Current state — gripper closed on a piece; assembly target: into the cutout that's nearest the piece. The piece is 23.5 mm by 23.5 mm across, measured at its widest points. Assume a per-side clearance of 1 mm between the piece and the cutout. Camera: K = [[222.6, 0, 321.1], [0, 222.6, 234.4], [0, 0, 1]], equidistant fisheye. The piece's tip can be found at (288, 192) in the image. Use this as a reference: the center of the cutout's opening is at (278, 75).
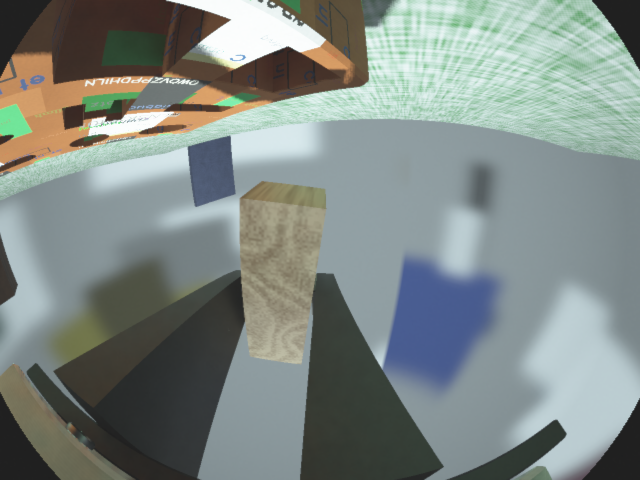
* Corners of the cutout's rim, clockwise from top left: (213, 81), (288, 46), (340, 77), (273, 92)
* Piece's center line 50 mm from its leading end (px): (280, 310)
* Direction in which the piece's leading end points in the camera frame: [0.14, -0.90, -0.42]
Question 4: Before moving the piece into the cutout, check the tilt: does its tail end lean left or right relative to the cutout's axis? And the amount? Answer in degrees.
Left, 9 degrees
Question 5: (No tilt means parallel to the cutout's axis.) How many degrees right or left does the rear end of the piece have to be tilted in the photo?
9° right.
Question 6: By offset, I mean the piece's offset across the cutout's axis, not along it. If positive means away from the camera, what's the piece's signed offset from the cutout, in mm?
+6.2 mm
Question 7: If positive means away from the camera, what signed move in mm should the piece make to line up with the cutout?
-6.2 mm
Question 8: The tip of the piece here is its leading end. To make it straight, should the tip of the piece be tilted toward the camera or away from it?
The tip should be tilted 6° away from the camera.
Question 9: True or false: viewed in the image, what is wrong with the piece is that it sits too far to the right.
True
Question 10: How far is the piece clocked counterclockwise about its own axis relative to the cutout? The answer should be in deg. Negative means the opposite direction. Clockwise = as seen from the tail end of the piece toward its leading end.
-28
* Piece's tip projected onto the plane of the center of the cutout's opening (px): (283, 82)
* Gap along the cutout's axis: 35.0 mm
